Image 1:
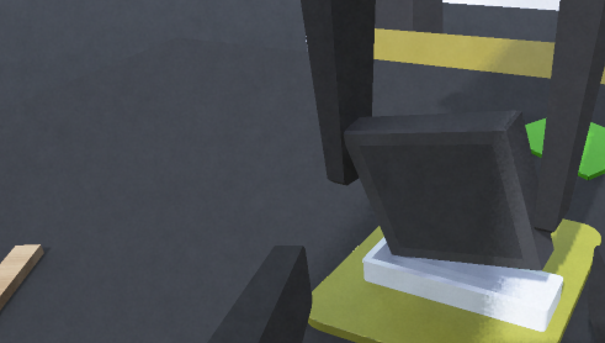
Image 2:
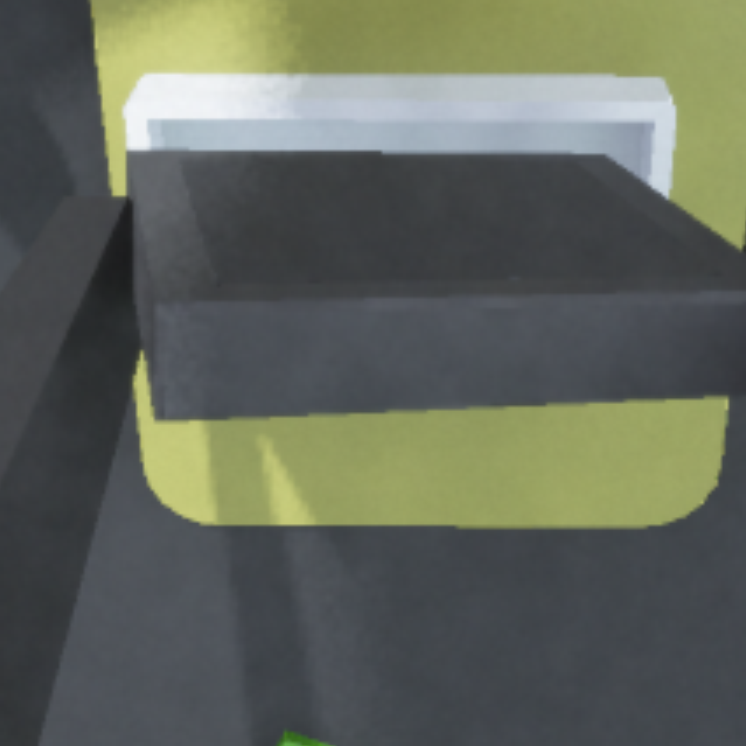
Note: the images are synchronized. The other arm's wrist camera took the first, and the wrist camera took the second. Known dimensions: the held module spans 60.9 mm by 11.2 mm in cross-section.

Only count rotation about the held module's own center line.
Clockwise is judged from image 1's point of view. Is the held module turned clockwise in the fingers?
yes
